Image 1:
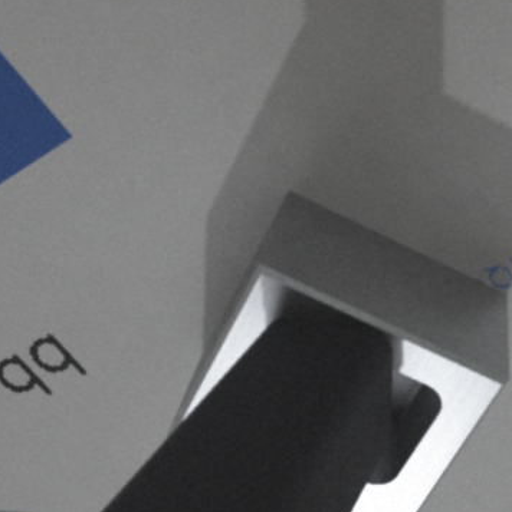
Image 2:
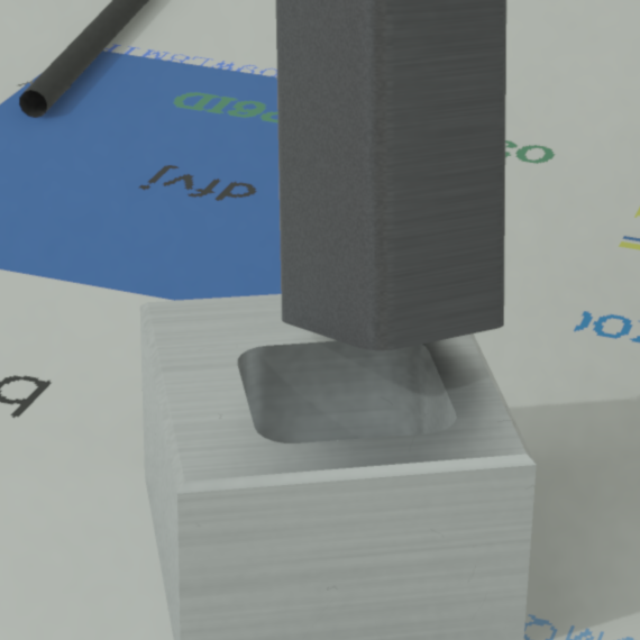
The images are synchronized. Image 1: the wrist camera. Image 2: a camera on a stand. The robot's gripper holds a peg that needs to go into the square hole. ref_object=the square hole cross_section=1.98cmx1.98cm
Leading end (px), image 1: (328, 384)
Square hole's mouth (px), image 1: (355, 417)
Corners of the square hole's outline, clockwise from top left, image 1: (322, 336), (451, 395), (387, 492), (262, 438)
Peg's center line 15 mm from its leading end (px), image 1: (285, 447)
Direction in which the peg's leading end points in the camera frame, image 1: [0.24, -0.25, 0.94]
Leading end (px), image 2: (392, 322)
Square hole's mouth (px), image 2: (344, 388)
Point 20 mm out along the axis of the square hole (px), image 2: (348, 205)
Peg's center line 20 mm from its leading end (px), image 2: (391, 127)
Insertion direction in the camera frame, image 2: [-0.05, 0.88, 0.47]
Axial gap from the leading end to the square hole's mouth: 0.36 cm
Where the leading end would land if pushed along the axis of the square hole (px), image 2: (391, 353)
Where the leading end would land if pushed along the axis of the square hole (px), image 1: (332, 367)
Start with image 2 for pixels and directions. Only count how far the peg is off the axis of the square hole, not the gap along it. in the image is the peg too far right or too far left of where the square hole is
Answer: too far right
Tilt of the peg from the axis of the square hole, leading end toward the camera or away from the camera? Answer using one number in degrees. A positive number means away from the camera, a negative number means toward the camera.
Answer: -14
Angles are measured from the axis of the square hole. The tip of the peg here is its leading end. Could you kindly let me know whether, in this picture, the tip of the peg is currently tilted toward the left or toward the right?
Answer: The tip is tilted toward the right.
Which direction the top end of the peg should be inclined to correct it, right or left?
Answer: It should be inclined to the right.
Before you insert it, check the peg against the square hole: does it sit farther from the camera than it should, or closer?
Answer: Farther
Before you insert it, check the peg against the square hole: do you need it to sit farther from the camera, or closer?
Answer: Closer
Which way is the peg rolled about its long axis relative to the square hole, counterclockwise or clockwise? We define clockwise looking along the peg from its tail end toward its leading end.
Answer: Counterclockwise
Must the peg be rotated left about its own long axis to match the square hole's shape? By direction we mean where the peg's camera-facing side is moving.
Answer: Yes
